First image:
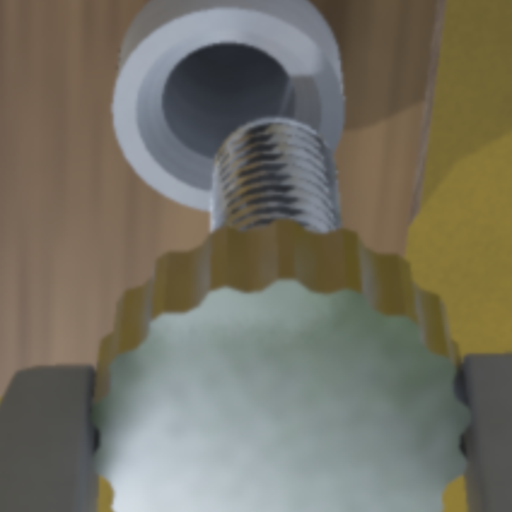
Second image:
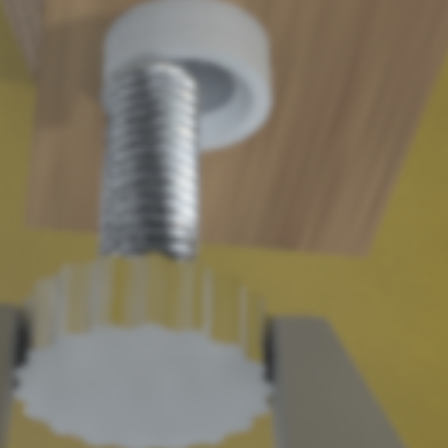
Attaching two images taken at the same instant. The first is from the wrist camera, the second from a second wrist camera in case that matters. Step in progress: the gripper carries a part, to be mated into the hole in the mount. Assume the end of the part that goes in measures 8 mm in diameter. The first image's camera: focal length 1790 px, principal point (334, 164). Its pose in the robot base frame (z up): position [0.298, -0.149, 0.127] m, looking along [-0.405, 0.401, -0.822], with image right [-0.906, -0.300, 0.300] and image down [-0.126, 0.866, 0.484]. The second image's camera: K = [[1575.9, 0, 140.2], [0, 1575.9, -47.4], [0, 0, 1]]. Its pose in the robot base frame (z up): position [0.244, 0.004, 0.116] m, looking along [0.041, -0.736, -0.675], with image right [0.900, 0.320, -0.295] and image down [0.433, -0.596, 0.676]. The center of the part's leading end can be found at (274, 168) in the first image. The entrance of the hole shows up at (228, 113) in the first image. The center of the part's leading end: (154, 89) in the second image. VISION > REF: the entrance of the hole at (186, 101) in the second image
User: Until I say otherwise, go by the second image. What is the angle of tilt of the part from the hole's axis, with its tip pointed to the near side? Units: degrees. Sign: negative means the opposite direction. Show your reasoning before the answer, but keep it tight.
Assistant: If it were straight, the part would be seen about 52° from end-on
It's seen about 52° from end-on
Its tail end leans 52 - 52 = 0°
=> 0
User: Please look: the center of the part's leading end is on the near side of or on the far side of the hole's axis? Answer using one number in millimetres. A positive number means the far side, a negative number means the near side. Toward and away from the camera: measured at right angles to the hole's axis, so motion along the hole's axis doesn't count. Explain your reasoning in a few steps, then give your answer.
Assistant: The second image: tip at (154, 89), hole at (186, 101)
The first image: tip at (274, 168), hole at (228, 113)
Let g be the gap along the axis, d the offset away from the second image's camera, and s the offset to the right in the second image
s ≈ -2.8 mm
In the second image it looks -0.9 mm out along the axis: 0.79 g + 0.62 d + 0.01 s = -0.9
In the first image it looks 3.4 mm out along the axis: 0.46 g - 0.88 d + 0.06 s = 3.4
Solving: g = 1.5 mm, d = -3.3 mm
=> -3.3
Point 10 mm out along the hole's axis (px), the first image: (227, 192)
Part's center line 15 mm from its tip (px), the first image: (277, 297)
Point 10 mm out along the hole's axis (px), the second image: (184, 196)
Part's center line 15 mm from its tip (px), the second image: (148, 239)
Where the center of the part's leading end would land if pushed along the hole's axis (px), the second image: (154, 76)
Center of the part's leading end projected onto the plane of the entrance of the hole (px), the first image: (274, 157)
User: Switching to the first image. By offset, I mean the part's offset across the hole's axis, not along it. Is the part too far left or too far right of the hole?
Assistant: right
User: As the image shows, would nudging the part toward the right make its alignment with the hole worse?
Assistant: Yes
